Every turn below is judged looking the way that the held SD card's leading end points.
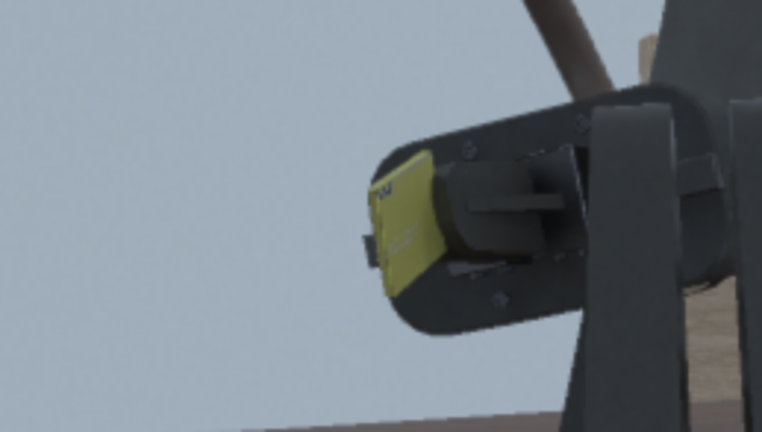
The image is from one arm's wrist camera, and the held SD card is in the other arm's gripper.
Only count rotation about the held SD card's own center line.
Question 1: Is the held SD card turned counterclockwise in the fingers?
Yes

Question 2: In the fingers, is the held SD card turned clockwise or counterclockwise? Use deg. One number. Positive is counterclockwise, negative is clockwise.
11.6
